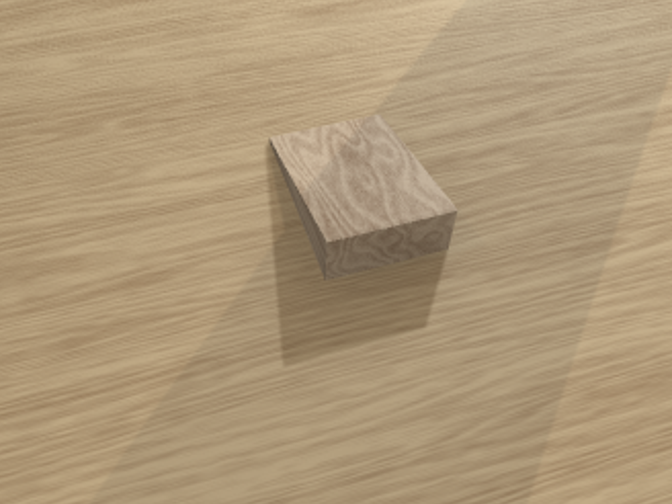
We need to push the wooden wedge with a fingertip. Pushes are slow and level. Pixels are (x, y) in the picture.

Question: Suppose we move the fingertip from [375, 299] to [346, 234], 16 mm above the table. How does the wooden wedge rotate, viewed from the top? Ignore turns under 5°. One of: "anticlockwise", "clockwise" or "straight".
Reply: clockwise
